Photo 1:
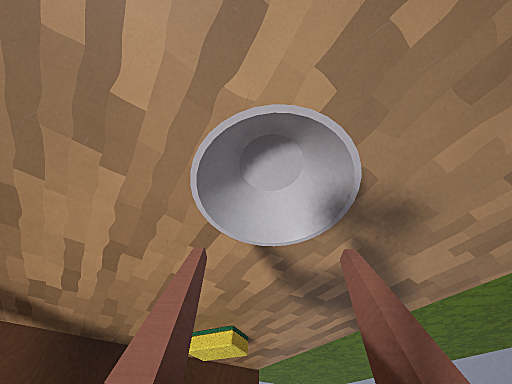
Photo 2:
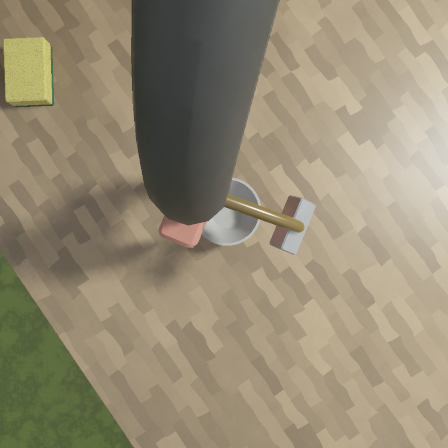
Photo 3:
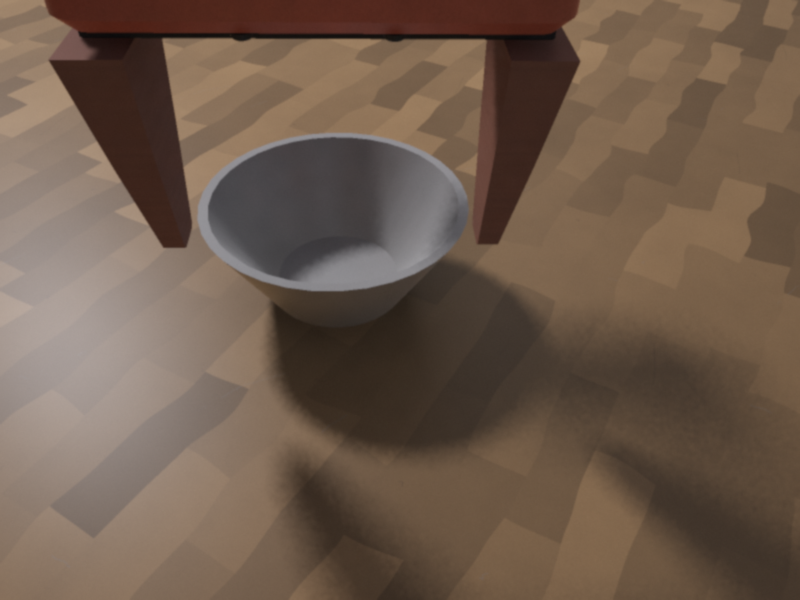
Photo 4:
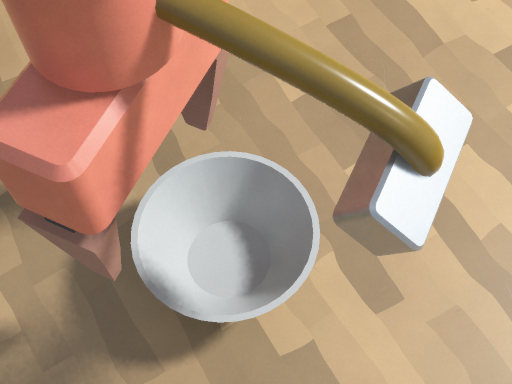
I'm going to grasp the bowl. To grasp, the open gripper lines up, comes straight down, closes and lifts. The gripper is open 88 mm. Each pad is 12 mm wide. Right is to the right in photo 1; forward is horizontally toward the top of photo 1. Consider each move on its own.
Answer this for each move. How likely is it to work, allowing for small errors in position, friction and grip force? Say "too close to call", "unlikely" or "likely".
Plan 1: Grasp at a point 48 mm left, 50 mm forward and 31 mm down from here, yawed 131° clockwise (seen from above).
unlikely
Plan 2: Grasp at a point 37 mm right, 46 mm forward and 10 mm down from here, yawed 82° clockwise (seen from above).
unlikely
